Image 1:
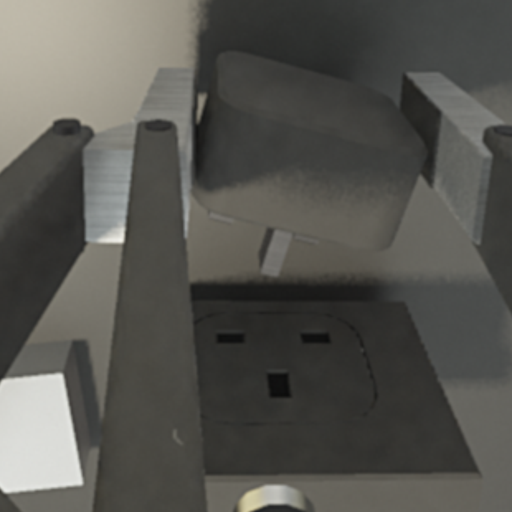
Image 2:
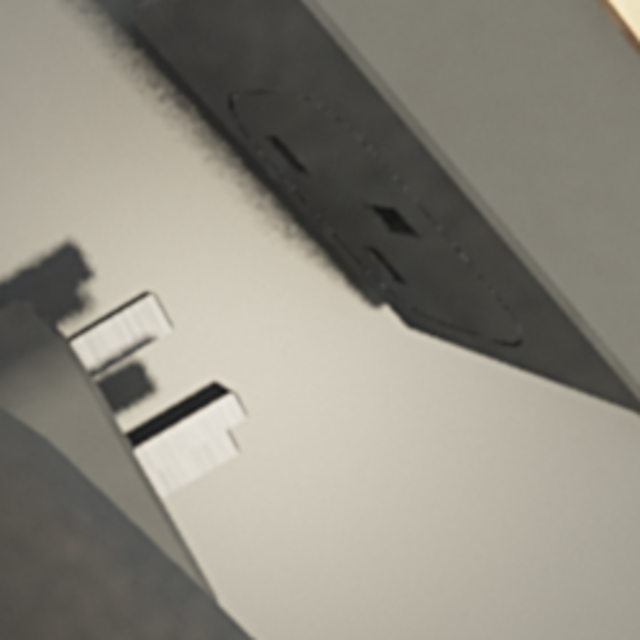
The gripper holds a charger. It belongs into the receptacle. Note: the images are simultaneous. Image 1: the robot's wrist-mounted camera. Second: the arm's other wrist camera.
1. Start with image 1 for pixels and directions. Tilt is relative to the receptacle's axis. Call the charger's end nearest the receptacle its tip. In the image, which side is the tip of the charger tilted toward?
Left
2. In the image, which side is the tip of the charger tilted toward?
Left
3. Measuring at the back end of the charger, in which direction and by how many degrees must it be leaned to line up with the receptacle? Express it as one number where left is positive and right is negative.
+15°
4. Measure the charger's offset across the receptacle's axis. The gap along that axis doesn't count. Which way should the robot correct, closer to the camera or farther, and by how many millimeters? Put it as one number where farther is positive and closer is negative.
-2 mm
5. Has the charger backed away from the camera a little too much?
Yes
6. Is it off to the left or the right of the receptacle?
left
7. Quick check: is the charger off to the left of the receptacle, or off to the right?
It's off to the left.
